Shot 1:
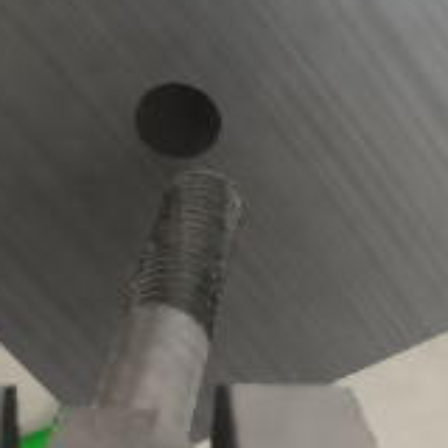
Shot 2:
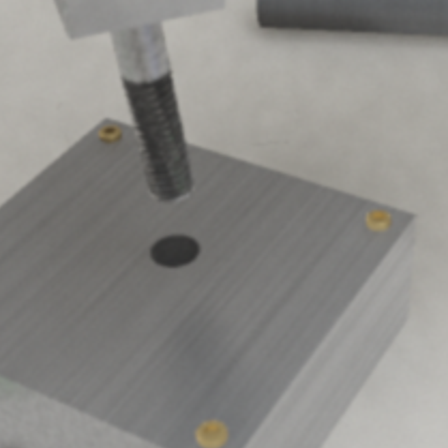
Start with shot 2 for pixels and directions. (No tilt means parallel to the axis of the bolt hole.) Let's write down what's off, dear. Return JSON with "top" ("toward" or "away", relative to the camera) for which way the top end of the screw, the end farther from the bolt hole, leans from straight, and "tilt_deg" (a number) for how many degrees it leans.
{"top": "away", "tilt_deg": 2}
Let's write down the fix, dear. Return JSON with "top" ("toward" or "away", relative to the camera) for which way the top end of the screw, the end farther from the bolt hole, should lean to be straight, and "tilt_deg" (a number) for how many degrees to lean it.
{"top": "toward", "tilt_deg": 2}
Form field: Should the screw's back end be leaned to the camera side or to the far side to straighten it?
The back end should be leaned 2° to the camera side.
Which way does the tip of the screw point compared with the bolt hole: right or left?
Right
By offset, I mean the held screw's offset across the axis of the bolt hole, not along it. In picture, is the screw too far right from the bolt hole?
Yes
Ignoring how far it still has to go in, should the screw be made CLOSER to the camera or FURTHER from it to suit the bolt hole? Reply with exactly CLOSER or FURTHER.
FURTHER
